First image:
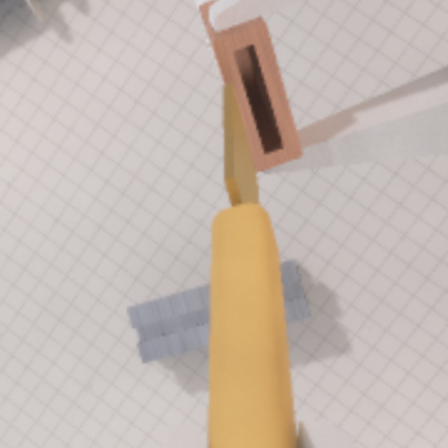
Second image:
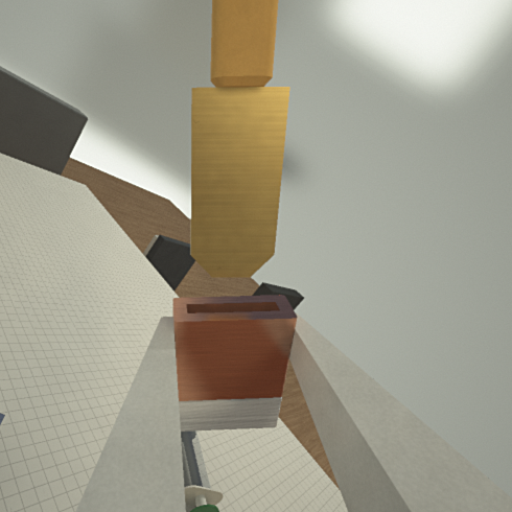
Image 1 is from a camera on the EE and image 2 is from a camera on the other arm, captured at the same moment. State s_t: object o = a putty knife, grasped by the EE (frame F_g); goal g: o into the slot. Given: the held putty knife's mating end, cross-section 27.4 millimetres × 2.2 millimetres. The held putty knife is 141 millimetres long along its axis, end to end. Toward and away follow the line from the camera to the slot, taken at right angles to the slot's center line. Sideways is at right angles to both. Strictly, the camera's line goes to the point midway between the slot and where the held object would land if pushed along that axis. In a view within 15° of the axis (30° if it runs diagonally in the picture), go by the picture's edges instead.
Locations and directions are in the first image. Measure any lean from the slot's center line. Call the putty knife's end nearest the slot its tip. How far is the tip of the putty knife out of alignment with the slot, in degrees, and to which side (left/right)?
7 degrees, right

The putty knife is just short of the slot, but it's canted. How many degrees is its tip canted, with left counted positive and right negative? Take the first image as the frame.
-7°

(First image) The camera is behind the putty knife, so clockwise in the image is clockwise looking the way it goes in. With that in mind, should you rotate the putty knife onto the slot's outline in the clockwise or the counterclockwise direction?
Rotate it in the counterclockwise direction.

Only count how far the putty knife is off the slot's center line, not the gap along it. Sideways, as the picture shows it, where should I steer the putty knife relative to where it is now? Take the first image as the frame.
Further right
